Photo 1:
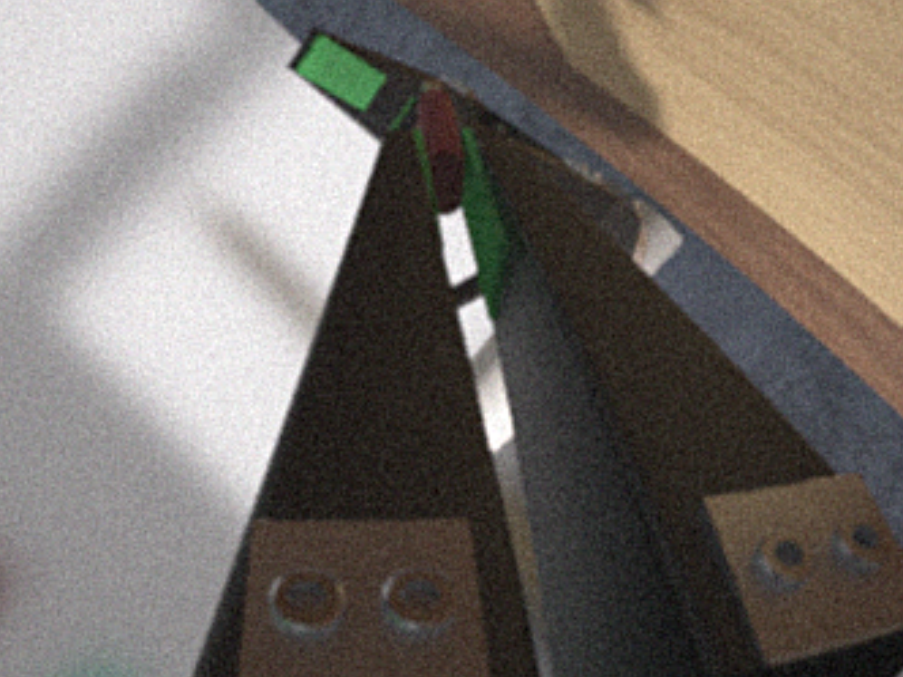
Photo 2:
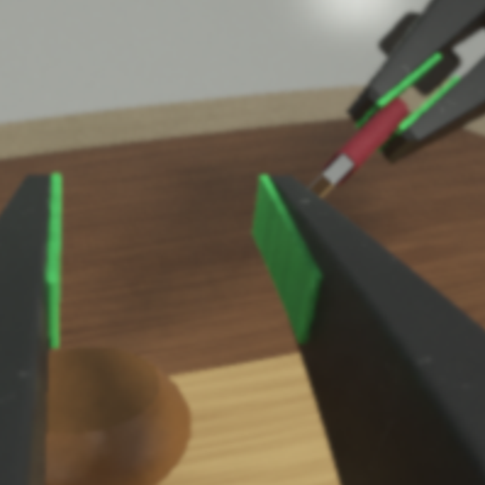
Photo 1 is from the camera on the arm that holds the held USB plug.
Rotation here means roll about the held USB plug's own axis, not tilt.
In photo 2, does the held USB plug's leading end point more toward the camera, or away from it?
toward
